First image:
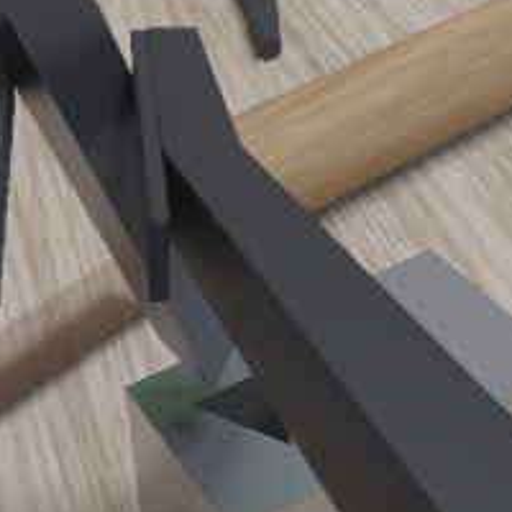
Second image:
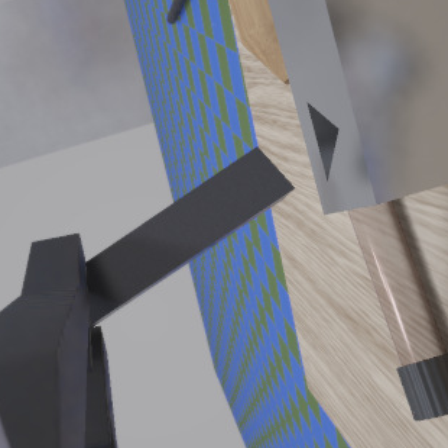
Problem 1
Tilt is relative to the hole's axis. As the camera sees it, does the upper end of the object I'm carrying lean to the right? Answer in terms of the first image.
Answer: No
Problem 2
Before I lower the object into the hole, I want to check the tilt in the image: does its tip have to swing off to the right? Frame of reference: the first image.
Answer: No
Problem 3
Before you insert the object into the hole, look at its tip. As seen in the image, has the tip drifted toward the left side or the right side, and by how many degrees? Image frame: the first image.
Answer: The right side, 16 degrees
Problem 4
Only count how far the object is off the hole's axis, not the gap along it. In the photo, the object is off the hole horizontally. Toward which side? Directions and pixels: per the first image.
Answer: The left side
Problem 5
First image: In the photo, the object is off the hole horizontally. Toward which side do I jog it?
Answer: The right side
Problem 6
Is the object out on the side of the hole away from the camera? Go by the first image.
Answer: Yes
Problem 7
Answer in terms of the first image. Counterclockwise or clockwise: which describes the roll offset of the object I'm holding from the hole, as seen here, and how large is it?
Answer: Clockwise, 24°.
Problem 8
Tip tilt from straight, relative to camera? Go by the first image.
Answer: 8° away from the camera.
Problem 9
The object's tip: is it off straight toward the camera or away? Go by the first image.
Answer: Away, by 8°.
